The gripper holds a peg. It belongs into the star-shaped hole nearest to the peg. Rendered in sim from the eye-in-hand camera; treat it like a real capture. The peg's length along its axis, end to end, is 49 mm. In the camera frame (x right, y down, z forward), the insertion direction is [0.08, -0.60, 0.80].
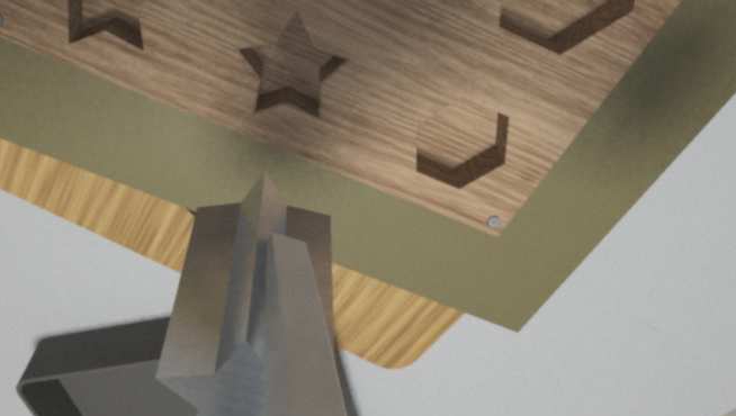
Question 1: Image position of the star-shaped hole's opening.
(290, 72)

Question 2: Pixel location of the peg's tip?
(263, 228)

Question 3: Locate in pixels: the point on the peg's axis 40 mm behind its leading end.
(249, 362)

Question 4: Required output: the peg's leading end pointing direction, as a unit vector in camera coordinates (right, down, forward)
[0.07, -0.65, 0.75]

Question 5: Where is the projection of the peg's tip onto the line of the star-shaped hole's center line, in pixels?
(276, 203)

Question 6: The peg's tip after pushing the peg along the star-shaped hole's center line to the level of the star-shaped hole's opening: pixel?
(281, 92)

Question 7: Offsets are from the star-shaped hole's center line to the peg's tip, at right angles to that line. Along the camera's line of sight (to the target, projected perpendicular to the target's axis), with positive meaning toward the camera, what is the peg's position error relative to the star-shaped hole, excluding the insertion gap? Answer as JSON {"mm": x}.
{"mm": -7}

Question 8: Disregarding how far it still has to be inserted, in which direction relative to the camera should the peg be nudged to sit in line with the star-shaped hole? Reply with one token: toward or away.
toward

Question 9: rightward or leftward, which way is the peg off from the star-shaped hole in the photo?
leftward

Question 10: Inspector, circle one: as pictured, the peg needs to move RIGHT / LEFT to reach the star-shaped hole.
Right

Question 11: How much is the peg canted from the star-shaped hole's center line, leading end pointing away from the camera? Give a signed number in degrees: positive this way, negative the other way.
-4

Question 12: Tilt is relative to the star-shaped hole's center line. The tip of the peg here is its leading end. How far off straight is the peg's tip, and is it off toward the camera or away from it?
4°, toward the camera

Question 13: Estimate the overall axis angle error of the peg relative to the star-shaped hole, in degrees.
4°
